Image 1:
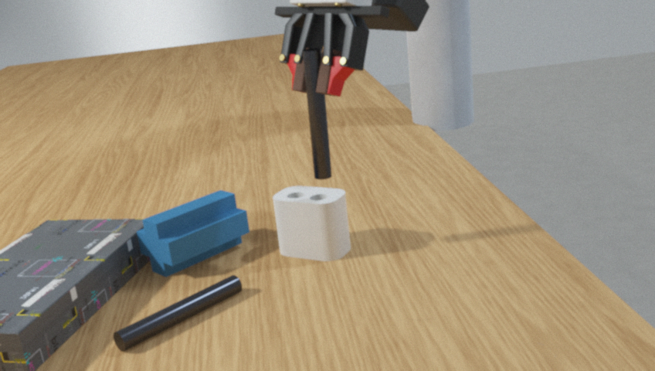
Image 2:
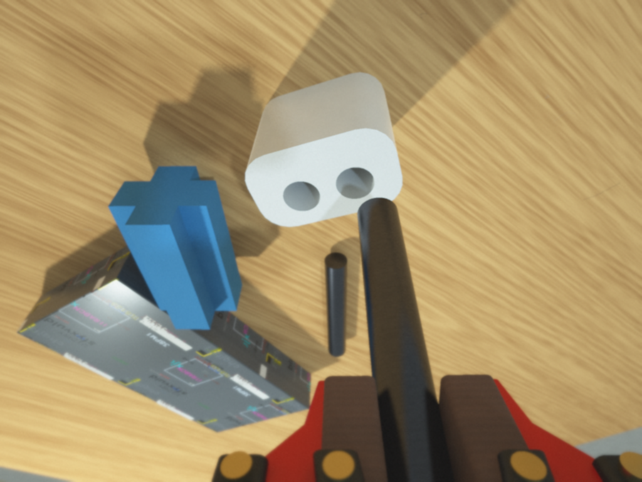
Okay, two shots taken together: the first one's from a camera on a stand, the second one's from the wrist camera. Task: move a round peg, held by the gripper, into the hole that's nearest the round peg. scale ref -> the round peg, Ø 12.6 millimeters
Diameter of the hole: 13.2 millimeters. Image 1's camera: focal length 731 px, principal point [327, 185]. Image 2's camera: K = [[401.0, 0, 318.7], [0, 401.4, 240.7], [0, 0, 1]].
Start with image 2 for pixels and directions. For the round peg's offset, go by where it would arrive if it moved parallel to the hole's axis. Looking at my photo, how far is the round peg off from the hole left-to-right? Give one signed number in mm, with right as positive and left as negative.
+6.3 mm
